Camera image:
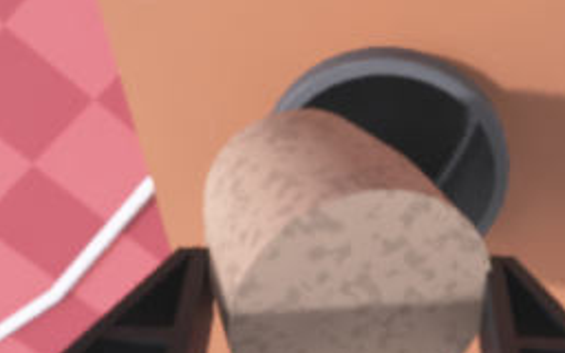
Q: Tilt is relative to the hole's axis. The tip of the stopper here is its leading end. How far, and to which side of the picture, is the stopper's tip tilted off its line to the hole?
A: 20° to the left
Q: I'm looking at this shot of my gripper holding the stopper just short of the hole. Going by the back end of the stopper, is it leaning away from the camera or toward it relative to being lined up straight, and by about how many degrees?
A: Toward the camera, 3°
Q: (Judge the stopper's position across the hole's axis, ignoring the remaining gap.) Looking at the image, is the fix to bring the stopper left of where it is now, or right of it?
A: The fix is to bring it right.
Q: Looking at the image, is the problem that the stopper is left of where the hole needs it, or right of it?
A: It's left of it.
